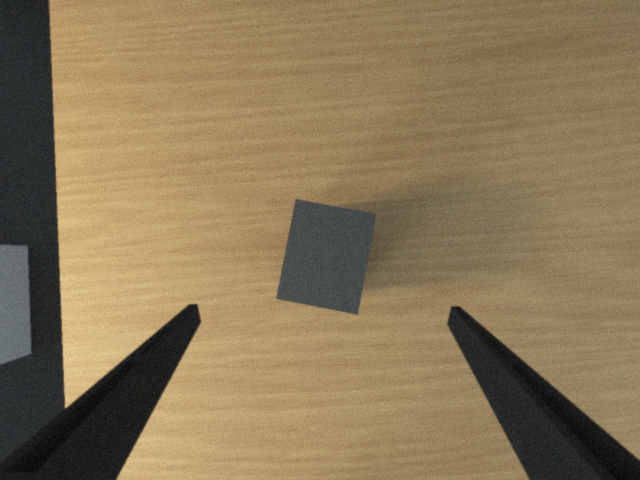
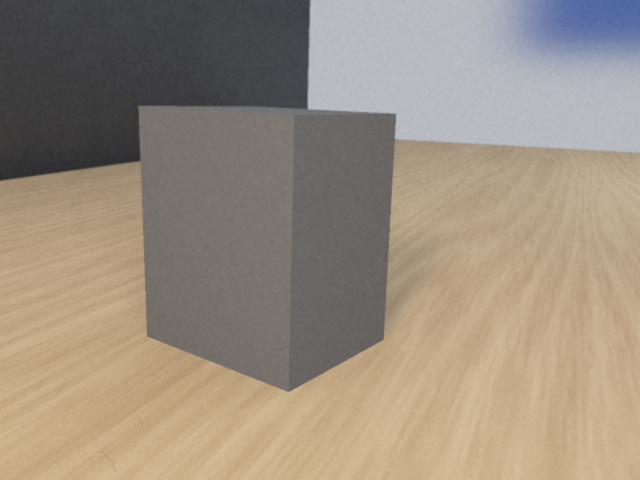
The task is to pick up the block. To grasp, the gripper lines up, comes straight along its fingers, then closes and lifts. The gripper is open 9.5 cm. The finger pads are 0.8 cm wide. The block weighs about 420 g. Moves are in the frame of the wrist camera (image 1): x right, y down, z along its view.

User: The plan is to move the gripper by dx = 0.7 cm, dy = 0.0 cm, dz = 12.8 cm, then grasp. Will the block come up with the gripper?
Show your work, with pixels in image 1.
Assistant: Open fingertips: (274, 272) and (385, 273)
Their height above the table: 6.9 cm
Way in: clear.
The fingers overlap it by 3.1 cm from their tips.
Width at the pads: 6.5 cm
Once gripped, the pads press on it head-on.
Weight: about 420 g
Center of mass: (325, 255)
The pads can hold that.
Answer: Yes
